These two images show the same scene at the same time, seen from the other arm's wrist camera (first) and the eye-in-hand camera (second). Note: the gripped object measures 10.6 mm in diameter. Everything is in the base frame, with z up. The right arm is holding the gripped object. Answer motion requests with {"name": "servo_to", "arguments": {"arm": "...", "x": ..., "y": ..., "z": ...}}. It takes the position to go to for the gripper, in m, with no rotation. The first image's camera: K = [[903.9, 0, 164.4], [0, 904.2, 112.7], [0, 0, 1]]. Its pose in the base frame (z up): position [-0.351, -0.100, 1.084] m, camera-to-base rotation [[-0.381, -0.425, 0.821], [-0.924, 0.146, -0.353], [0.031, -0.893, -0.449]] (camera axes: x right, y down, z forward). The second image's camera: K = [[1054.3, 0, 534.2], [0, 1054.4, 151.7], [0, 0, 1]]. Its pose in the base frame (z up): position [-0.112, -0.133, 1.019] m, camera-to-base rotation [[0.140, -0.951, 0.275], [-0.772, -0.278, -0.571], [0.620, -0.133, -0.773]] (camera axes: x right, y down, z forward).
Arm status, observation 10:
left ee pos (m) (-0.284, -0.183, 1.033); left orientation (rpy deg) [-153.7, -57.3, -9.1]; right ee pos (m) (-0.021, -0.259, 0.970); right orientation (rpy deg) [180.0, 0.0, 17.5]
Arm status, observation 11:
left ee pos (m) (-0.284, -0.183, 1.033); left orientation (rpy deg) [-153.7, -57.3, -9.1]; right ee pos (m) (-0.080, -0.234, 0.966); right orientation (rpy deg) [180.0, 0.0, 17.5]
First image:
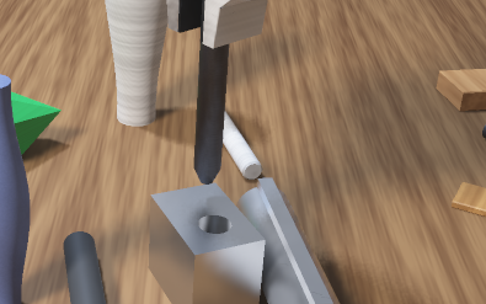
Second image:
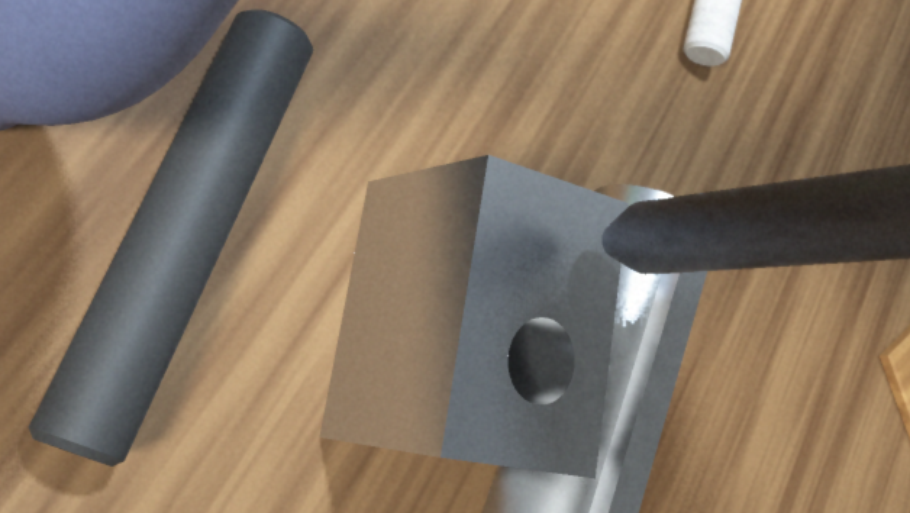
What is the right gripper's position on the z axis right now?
0.966 m
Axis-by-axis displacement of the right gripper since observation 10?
(-0.059, 0.025, -0.004)
